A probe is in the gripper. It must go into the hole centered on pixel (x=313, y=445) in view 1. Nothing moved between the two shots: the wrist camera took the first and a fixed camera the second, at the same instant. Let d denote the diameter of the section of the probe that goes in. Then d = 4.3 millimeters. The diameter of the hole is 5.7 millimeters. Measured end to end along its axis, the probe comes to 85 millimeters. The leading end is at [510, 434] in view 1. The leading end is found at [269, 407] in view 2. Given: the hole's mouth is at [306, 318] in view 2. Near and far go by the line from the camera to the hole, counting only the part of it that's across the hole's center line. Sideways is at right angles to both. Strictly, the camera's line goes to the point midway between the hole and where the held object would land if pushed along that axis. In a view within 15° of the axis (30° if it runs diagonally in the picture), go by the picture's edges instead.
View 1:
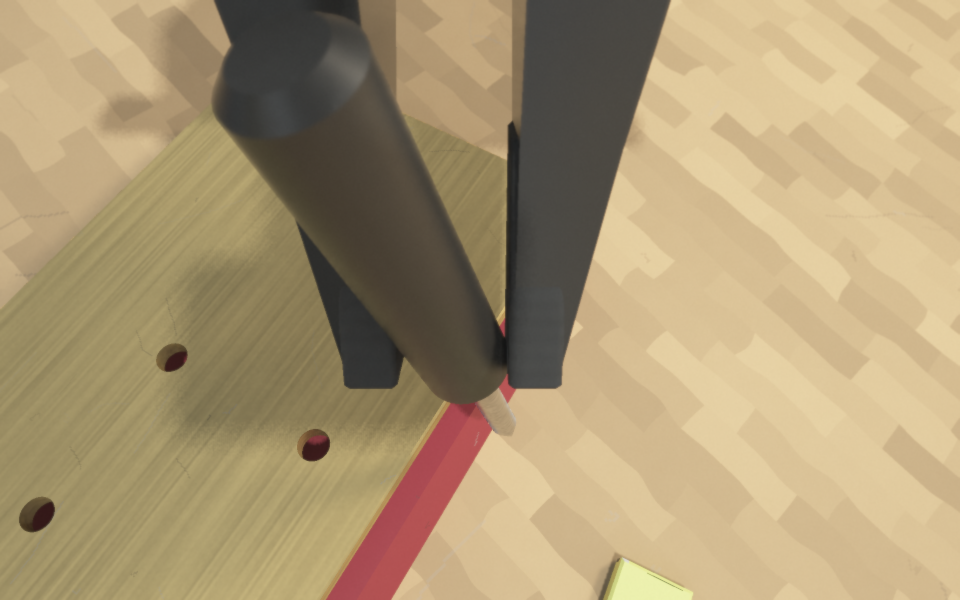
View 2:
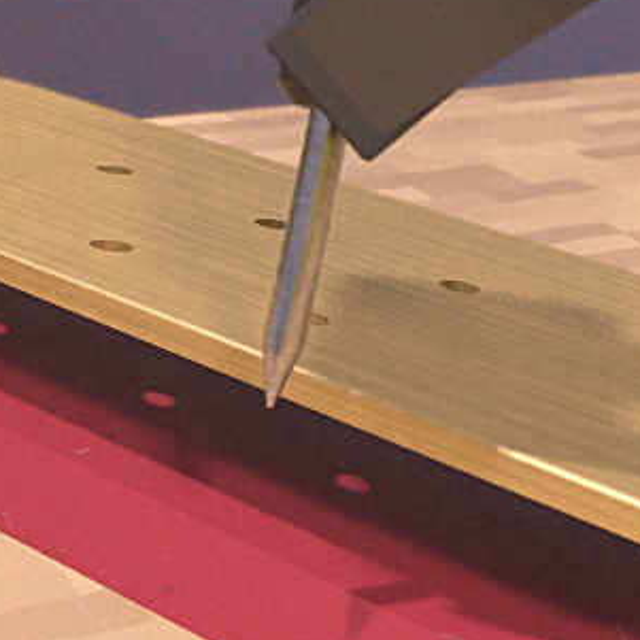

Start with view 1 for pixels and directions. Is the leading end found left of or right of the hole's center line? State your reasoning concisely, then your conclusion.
Leading end at [510, 434], hole at [313, 445]
Gap along the axis ≈ 0.2 mm
Pushed straight in, it lands at [510, 435]
Its miss has a component of 190.3 px right
Scale that way ≈ 5.85 px/mm
Offset = 190.3 / 5.85 = 32.5 mm
Answer: Right
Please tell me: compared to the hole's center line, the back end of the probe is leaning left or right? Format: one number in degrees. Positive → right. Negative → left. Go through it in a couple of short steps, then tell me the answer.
Leading end at [510, 434]
50 mm back along its center line: [425, 295]
If it were straight, that would be at [526, 300]
The difference has a component of 89.1 px left
At about 9.01 px/mm, that's 89.1 / 9.01 = 9.9 mm
Its back end leans asin(9.9 / 50) = 11° that way, so its leading end points right
Answer: -11
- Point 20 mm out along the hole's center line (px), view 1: [283, 407]
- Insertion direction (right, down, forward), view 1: [0.01, 0.47, 0.89]
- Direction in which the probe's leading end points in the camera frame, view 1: [0.23, 0.48, 0.85]
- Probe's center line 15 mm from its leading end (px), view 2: [300, 258]
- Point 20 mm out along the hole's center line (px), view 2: [331, 153]
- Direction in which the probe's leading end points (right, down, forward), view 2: [-0.20, 0.98, -0.02]
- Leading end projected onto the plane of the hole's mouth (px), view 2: [269, 409]
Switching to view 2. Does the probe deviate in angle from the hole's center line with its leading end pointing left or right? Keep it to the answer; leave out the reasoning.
Left
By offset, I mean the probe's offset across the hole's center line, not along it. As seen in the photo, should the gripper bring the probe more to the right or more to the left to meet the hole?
It should bring it more to the right.
